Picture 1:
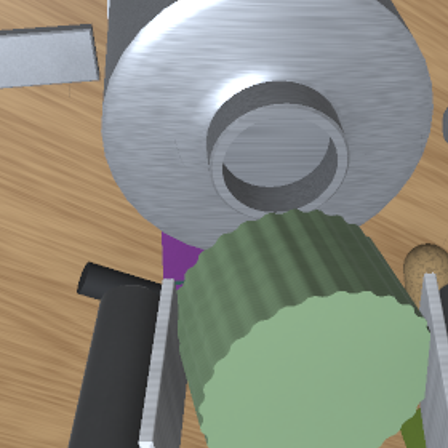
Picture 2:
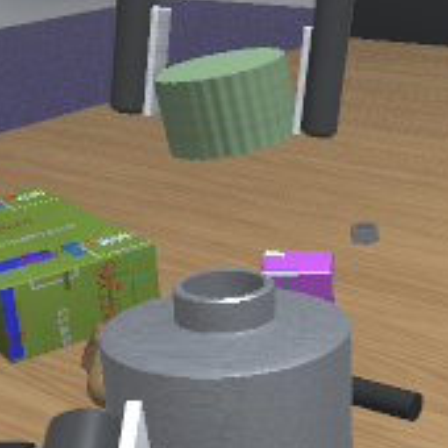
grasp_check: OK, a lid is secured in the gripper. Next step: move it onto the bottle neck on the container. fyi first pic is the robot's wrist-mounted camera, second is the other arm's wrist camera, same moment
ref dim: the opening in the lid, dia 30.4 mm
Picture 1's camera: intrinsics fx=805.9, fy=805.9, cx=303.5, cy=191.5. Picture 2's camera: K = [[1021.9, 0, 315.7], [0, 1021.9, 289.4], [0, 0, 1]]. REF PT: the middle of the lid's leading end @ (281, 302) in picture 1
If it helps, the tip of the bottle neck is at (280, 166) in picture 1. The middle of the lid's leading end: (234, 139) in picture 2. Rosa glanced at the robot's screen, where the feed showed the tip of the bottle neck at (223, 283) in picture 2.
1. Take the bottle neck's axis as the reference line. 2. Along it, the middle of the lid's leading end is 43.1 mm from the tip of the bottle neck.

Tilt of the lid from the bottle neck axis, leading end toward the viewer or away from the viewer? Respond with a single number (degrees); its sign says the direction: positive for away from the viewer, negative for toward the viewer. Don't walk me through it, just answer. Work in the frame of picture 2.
+4
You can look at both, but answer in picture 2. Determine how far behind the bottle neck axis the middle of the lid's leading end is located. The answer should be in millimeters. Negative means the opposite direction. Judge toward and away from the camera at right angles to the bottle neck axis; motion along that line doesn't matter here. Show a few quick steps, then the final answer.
Picture 2: leading end at (234, 139), bottle neck at (223, 283)
Picture 1: leading end at (281, 302), bottle neck at (280, 166)
Let g be the gap along the axis, d the offset away from picture 2's camera, and s the offset to the right in picture 2
s ≈ 5.3 mm
In picture 2 it looks 39.6 mm out along the axis: 0.95 g + 0.31 d = 39.6
In picture 1 it looks 21.7 mm out along the axis: 0.59 g + 0.81 d - 0.04 s = 21.7
Solving: g = 43.1 mm, d = -4.3 mm
Final answer: -4.3
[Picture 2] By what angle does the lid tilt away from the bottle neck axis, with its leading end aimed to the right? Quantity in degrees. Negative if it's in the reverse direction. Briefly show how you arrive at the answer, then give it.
Leading end at (234, 139)
20 mm back along its center line: (219, 67)
If it were straight, that would be at (230, 65)
The difference has a component of 11.9 px to the left
At about 3.74 px/mm, that's 11.9 / 3.74 = 3.2 mm
Its tail end leans asin(3.2 / 20) = 9° that way, so its leading end points to the right
Final answer: +9
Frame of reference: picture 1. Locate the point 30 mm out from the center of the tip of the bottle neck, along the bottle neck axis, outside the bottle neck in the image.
(303, 261)
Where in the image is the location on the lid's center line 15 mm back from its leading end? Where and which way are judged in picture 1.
(310, 364)
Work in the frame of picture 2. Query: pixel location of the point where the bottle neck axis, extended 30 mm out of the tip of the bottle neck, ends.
(217, 183)
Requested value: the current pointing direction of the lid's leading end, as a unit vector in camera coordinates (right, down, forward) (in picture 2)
[0.18, 0.90, 0.39]
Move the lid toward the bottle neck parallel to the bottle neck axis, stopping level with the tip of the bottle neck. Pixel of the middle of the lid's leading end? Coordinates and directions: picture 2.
(242, 287)
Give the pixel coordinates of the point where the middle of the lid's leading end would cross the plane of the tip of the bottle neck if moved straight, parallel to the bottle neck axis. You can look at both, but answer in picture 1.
(252, 155)
